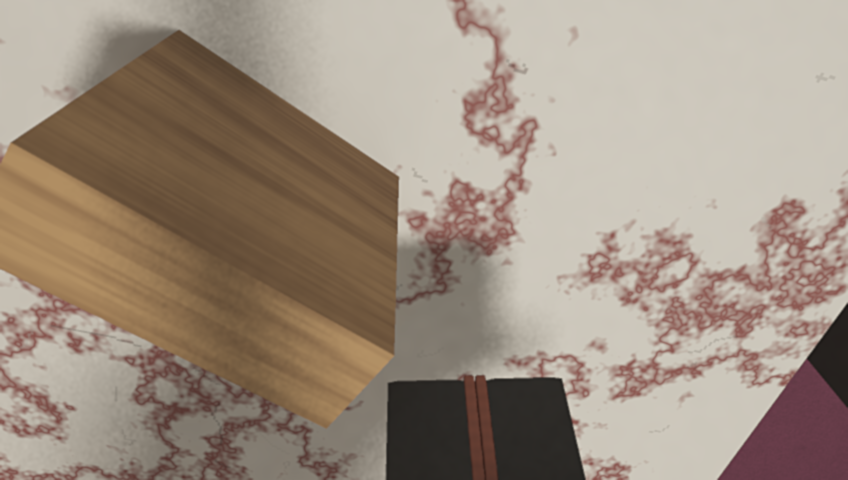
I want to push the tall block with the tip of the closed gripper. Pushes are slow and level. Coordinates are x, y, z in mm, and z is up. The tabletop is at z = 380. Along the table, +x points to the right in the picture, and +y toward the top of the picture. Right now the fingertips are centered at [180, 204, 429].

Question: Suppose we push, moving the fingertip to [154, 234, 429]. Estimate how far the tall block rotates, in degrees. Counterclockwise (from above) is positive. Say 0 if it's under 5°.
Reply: 9

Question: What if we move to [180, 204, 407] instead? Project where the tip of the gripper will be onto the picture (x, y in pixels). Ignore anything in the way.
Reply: [463, 335]

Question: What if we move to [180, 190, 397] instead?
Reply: [458, 355]
